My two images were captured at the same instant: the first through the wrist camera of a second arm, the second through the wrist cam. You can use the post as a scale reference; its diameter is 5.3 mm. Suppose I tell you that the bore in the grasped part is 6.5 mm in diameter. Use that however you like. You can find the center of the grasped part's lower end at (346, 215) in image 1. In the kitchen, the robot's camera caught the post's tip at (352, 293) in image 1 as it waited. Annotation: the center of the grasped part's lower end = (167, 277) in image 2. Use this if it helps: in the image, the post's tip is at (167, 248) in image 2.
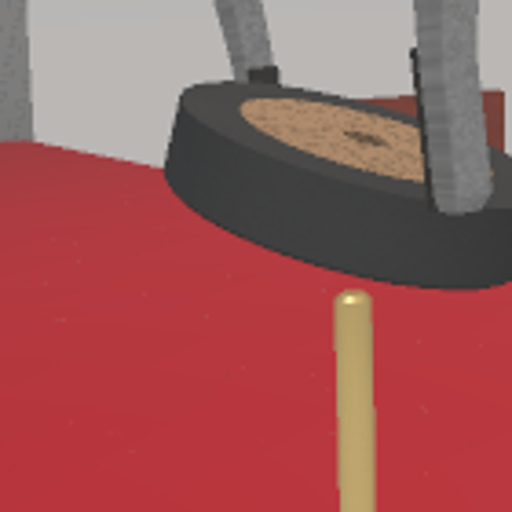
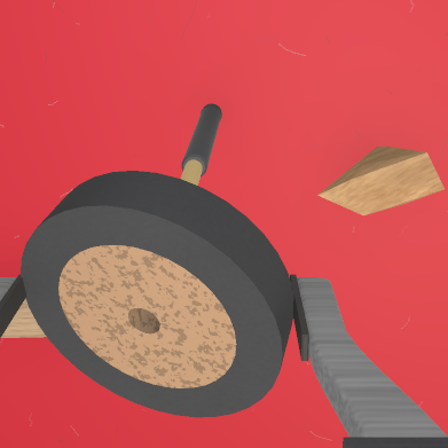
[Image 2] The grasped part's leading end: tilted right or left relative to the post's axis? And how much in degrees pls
Right, 9°

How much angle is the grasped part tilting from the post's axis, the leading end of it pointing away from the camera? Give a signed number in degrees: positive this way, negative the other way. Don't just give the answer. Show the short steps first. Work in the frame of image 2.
Leading end at (167, 277)
10 mm back along its center line: (147, 315)
If it were straight, that would be at (158, 308)
The difference has a component of 11.9 px away from the camera
At about 4.55 px/mm, that's 11.9 / 4.55 = 2.6 mm
Its back end leans asin(2.6 / 10) = 15° that way, so its leading end points towards the camera
=> -15

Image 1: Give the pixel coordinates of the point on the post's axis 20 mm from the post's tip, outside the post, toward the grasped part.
(348, 150)

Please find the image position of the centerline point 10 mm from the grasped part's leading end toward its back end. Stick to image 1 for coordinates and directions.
(364, 148)

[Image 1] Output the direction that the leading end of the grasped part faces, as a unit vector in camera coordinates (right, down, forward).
[-0.23, 0.93, 0.28]

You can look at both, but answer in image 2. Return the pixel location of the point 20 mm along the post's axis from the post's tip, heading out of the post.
(148, 304)

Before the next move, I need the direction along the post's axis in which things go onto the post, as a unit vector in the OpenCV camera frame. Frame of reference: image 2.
[0.07, -0.27, 0.96]

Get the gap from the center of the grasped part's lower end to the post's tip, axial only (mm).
10.6 mm

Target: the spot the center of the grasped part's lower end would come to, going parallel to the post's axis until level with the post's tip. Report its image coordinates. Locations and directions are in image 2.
(176, 249)

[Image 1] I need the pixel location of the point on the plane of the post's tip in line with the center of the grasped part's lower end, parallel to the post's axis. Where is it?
(348, 290)
